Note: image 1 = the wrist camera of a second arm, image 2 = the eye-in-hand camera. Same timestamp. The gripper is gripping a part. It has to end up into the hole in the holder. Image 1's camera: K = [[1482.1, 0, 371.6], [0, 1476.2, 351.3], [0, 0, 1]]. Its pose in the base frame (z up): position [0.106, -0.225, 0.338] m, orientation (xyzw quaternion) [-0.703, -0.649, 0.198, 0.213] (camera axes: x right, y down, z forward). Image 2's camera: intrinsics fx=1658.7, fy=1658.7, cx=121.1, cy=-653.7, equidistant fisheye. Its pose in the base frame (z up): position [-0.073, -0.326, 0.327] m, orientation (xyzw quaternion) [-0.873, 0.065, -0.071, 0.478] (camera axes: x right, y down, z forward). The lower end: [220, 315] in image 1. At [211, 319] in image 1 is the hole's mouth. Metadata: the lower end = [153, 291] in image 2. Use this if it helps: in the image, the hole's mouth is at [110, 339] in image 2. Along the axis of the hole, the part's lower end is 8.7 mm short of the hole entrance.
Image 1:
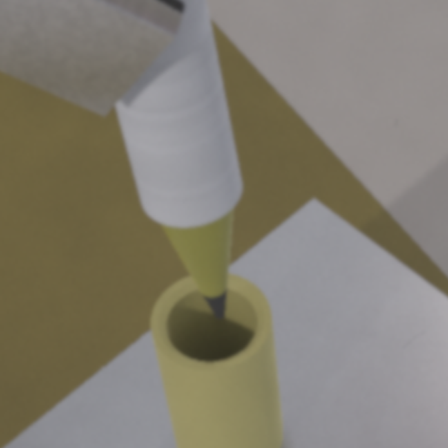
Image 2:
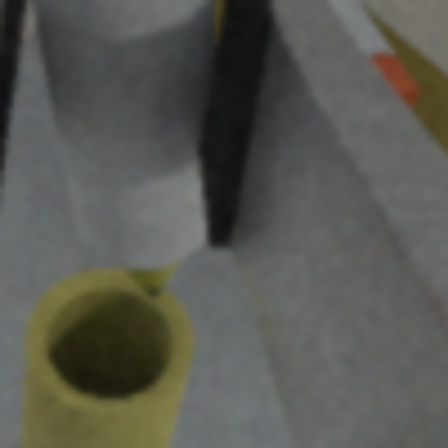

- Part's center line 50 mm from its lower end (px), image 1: [166, 84]
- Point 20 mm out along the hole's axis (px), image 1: [200, 250]
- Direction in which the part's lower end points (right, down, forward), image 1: [0.08, 0.65, 0.76]
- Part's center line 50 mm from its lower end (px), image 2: [136, 124]
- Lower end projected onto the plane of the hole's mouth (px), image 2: [148, 319]
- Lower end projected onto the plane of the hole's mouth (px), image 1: [224, 344]
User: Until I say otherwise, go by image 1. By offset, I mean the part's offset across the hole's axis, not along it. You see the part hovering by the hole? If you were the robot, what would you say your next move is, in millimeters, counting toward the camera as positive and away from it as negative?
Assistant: -5.6 mm
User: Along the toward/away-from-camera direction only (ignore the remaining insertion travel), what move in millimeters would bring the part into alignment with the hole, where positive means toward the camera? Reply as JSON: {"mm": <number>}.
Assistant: {"mm": -5.6}
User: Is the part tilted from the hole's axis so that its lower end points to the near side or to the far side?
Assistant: Near side
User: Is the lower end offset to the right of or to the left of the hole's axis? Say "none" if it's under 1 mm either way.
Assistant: Right
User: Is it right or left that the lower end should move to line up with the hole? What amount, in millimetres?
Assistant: Left, 1.6 mm
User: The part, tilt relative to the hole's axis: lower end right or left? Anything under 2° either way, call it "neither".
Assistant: Right
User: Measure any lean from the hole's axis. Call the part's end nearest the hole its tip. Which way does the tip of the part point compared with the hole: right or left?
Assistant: Right
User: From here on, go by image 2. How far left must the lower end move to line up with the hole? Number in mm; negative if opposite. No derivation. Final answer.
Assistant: 4.4
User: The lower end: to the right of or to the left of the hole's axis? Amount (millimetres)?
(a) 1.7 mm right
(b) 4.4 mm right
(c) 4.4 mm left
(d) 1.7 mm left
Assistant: b
